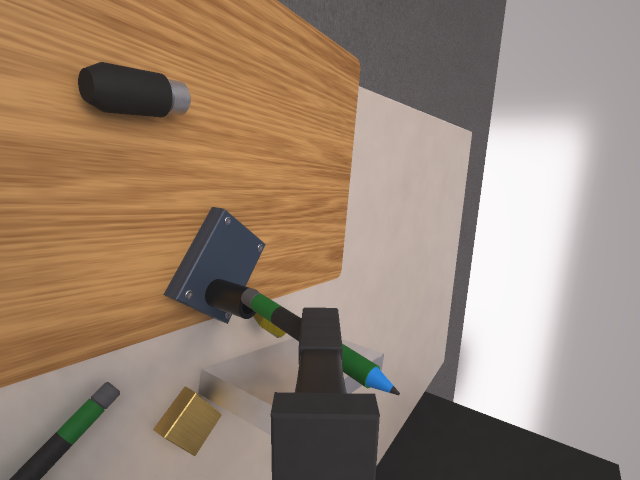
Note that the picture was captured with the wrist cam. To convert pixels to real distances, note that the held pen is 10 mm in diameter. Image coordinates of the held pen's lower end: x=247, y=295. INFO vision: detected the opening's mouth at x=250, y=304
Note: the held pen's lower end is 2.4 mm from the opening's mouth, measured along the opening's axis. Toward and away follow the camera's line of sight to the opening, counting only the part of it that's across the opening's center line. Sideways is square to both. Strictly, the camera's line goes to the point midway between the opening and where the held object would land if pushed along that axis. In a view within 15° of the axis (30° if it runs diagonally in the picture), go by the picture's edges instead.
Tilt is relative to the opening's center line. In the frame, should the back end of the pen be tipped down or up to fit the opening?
up
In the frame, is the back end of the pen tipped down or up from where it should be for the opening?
down
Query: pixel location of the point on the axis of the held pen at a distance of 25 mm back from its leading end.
x=274, y=313
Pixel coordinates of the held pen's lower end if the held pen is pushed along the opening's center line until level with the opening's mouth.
x=244, y=294
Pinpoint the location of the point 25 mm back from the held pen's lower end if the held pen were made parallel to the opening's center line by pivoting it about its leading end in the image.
x=281, y=306
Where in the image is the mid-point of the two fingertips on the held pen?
x=320, y=333
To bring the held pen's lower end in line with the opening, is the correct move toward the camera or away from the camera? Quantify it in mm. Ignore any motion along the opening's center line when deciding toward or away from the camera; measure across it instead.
7.2 mm away
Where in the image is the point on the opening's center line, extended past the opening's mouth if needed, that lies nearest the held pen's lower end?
x=253, y=305
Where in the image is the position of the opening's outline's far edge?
x=256, y=306
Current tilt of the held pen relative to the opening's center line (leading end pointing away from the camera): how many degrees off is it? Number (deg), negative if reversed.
+7
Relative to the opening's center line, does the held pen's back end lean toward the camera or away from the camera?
toward
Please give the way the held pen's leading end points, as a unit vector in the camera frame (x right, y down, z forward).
[-0.70, -0.27, 0.66]
